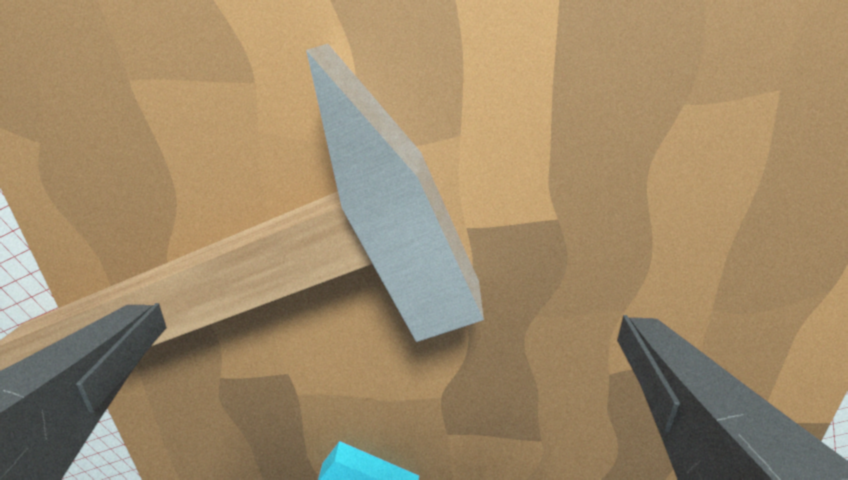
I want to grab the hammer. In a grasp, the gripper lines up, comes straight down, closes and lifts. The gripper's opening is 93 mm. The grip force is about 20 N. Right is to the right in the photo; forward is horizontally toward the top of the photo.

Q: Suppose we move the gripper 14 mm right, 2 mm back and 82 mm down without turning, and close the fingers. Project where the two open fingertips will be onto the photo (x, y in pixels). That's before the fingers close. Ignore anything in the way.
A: [324, 186] and [580, 190]

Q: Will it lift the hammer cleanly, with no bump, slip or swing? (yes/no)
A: yes
